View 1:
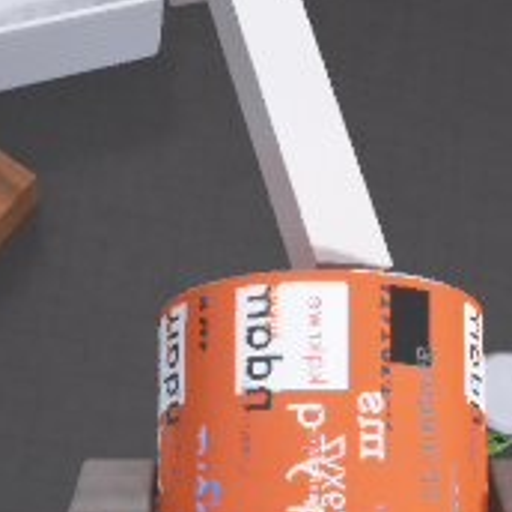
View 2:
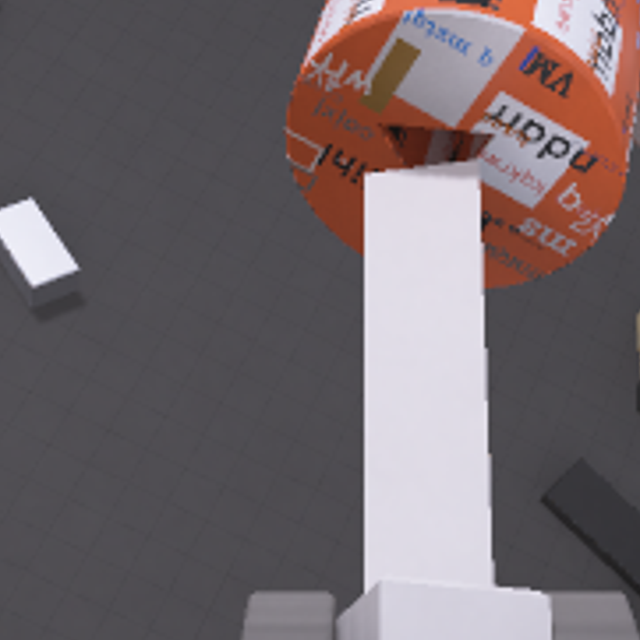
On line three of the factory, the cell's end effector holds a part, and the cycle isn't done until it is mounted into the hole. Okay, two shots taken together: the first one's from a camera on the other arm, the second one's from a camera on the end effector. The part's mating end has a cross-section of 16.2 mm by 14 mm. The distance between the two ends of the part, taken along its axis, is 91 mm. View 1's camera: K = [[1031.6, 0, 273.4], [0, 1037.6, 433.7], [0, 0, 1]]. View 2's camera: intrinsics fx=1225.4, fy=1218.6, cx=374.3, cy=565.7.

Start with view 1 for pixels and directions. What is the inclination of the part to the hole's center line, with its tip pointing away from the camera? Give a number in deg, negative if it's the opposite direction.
-5

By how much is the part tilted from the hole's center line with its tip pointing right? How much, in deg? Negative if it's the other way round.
16
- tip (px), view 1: (337, 278)
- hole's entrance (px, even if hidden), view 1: (337, 317)
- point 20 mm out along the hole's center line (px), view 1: (336, 197)
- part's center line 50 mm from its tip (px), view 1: (252, 18)
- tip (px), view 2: (426, 186)
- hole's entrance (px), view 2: (435, 157)
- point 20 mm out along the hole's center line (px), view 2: (409, 254)
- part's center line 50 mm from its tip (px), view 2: (432, 511)
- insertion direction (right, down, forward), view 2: [0.21, -0.84, 0.50]
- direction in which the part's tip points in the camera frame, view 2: [0.00, -0.95, 0.31]
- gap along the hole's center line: 6.5 mm
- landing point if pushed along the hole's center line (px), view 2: (434, 156)
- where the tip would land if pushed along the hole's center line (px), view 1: (338, 317)
